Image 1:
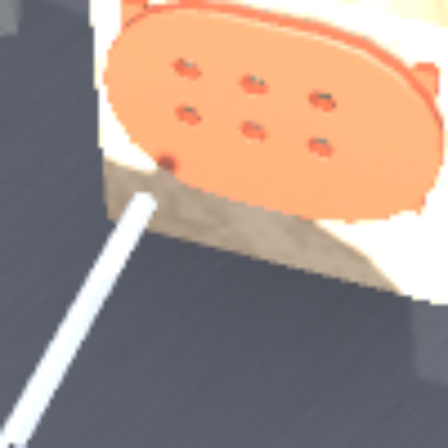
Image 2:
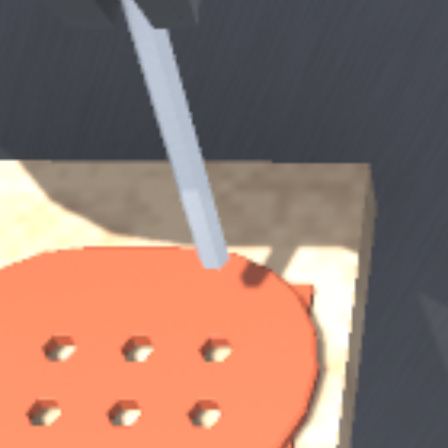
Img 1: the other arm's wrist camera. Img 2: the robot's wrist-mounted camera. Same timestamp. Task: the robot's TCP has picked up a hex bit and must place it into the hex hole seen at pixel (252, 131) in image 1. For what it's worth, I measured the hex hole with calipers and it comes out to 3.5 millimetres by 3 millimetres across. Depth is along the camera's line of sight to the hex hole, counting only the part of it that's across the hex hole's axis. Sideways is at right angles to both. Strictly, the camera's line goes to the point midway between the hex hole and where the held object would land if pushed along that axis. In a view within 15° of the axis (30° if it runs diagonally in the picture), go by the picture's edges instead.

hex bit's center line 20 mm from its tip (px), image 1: [76, 323]
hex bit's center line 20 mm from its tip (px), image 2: [180, 140]
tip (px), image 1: [145, 200]

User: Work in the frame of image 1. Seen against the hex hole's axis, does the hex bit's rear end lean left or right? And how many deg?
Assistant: 3° left

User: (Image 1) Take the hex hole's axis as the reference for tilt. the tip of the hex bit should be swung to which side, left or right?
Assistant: left
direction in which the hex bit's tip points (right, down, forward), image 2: [-0.02, 0.57, 0.82]

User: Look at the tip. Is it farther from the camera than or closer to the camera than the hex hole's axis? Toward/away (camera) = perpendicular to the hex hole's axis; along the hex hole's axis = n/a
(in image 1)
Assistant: farther

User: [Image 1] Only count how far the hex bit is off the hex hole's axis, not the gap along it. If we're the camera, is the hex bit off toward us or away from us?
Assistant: away from us
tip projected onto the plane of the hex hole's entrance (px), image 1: [177, 133]
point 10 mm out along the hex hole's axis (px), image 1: [225, 193]
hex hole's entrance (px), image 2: [137, 347]
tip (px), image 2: [214, 259]
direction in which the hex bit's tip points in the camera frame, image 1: [0.28, -0.66, 0.70]
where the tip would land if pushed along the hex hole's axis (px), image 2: [232, 320]
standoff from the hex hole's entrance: 11.0 mm

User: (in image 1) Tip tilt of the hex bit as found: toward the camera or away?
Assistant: As found, the tip is tilted 3° away from the camera.
